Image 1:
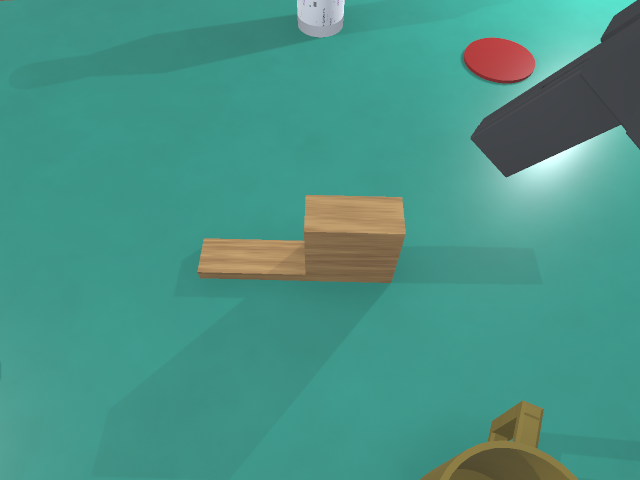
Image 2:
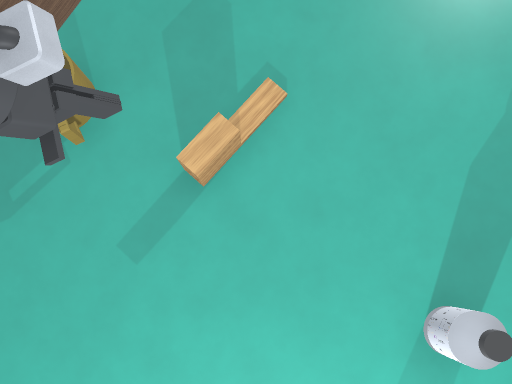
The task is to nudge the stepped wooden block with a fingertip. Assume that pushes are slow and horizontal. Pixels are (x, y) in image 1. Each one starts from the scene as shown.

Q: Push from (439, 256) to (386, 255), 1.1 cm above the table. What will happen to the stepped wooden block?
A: It slides along with almost no turn.

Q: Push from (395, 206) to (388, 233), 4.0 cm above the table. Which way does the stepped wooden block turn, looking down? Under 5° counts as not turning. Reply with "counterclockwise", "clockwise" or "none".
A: clockwise

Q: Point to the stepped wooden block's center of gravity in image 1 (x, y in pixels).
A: (335, 244)
